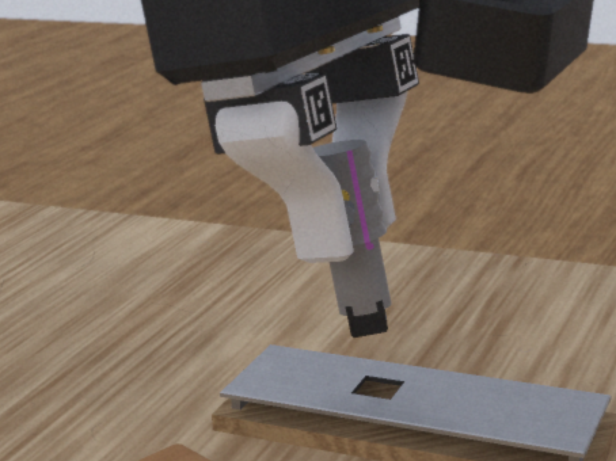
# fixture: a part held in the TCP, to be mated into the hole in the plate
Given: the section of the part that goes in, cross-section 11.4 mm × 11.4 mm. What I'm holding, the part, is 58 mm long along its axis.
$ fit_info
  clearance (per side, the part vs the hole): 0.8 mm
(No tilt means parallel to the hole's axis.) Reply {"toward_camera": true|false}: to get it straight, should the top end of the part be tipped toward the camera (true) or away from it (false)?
{"toward_camera": true}

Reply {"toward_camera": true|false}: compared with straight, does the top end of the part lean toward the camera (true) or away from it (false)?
{"toward_camera": false}

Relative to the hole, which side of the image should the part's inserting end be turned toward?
Left

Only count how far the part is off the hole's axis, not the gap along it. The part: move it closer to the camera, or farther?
Closer

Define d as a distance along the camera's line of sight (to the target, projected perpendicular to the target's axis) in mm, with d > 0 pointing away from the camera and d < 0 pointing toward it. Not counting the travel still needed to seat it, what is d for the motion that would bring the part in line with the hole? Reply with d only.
-3.6

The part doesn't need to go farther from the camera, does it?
No, it doesn't.

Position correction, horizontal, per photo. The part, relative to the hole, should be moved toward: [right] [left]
Right

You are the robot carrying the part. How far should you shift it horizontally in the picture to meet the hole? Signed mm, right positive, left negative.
+1.9 mm
